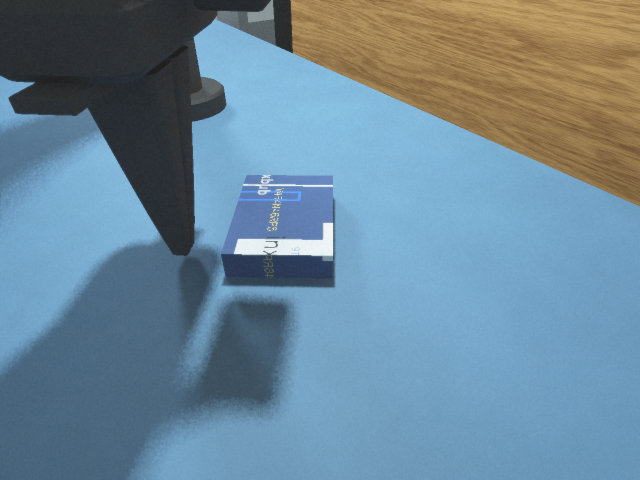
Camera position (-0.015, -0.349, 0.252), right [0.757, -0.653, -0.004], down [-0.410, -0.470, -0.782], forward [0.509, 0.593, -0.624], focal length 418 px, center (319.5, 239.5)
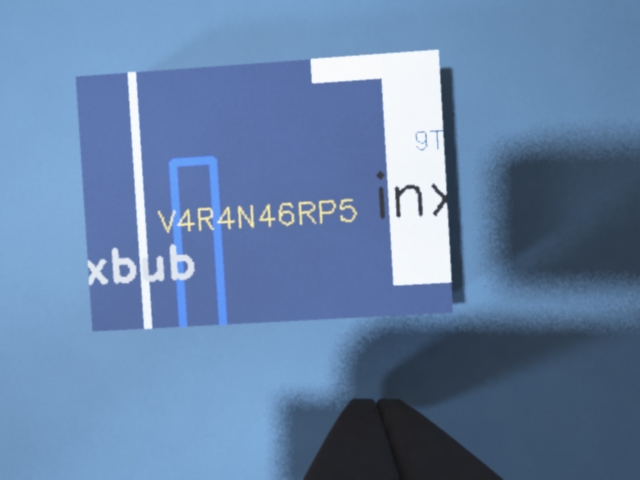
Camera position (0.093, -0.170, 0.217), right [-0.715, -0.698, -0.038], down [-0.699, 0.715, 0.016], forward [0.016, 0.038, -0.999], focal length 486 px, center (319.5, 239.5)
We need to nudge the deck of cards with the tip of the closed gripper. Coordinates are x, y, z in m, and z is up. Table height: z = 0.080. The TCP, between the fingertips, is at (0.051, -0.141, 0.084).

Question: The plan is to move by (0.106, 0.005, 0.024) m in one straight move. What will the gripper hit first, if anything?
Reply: The deck of cards

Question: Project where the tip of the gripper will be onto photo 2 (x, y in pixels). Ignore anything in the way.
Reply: (34, 139)

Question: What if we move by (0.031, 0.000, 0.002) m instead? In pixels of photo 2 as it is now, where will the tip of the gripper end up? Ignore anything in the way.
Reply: (295, 337)

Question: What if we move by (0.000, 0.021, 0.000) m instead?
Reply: (321, 468)

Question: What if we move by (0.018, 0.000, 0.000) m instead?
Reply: (328, 367)

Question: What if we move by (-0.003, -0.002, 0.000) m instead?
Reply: (388, 419)
